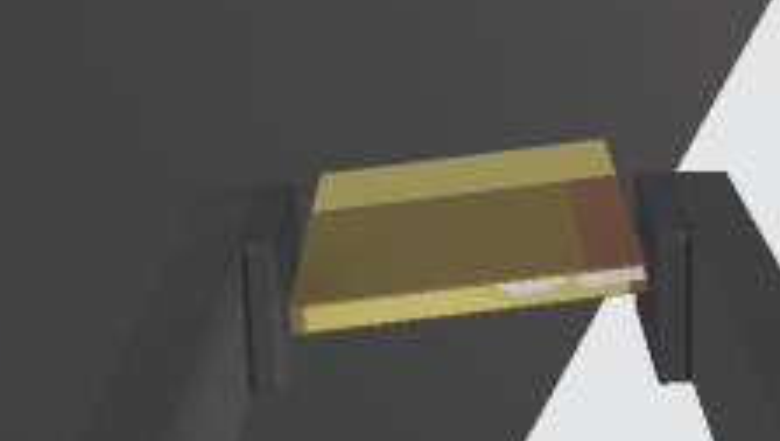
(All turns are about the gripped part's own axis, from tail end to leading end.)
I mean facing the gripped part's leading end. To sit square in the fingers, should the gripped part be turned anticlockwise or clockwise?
Anticlockwise

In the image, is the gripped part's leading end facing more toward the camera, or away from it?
Away

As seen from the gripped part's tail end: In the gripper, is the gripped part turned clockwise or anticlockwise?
Anticlockwise

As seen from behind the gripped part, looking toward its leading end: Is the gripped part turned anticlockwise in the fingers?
Yes
